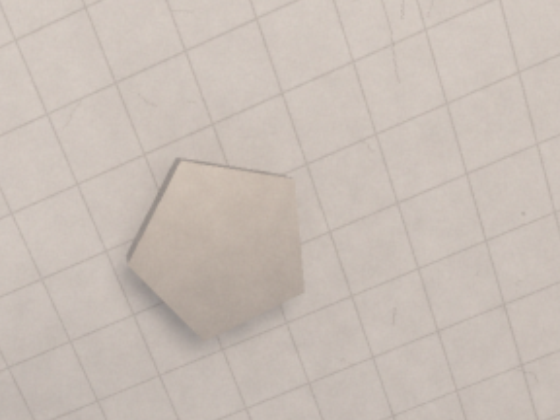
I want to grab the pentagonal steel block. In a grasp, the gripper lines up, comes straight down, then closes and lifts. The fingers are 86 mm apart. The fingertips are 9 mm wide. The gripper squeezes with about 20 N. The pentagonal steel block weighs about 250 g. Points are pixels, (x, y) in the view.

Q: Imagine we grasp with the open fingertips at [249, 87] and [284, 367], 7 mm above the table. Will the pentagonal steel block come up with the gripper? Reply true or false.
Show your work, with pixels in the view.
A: Way in: clear.
The fingers overlap it by 10 mm from their tips.
Width at the pads: 40 mm
Once gripped, the pads press on it about 20° from head-on.
Weight: about 250 g
Center of mass: [218, 245], 15 mm horizontally from the middle of where it's gripped
The pads can hold that.
Answer: true
